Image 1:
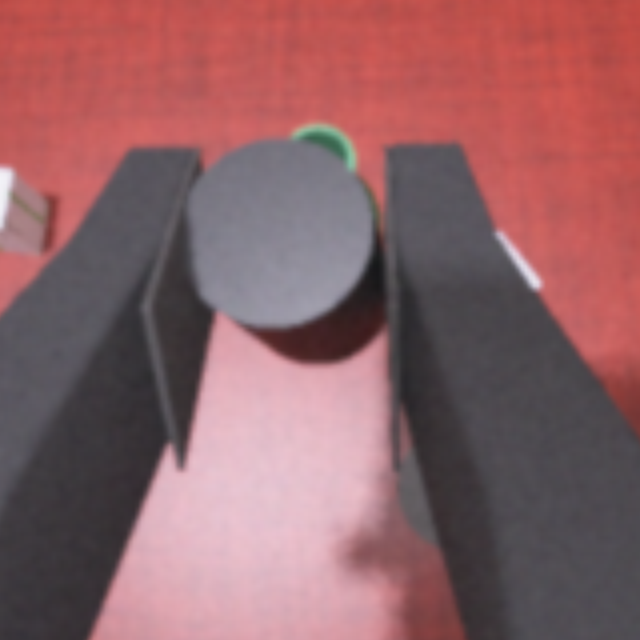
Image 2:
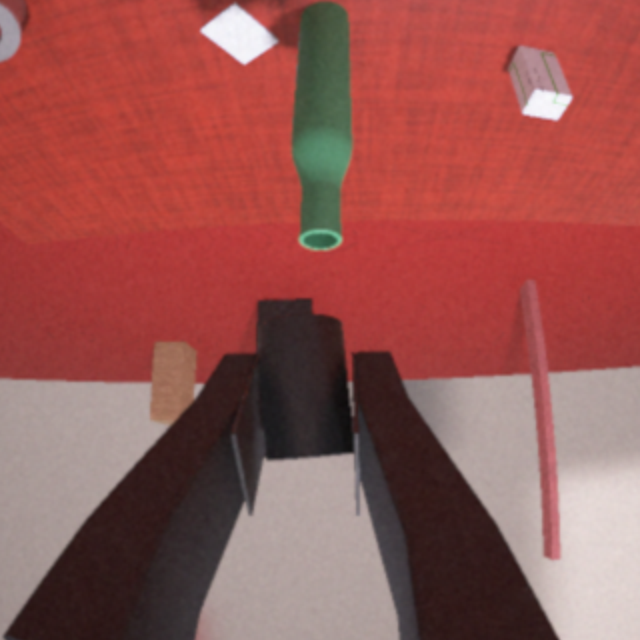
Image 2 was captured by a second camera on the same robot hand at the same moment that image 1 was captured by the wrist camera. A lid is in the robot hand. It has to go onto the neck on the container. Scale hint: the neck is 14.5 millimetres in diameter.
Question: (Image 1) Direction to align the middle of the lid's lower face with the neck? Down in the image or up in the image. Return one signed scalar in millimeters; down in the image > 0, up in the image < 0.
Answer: -33
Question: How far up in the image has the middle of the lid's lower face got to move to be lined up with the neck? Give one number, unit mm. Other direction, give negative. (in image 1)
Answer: 33
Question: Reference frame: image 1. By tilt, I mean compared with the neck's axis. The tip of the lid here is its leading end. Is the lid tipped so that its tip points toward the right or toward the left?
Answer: Its tip points toward the right.
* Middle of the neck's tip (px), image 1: (317,160)
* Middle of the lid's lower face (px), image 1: (318,292)
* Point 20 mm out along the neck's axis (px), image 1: (309,121)
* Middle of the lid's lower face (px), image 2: (300,326)
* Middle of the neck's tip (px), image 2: (320,240)
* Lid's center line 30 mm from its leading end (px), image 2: (310,450)
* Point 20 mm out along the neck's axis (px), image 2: (320,295)
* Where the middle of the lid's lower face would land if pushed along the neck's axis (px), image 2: (303,185)
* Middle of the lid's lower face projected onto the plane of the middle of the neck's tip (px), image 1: (334,335)
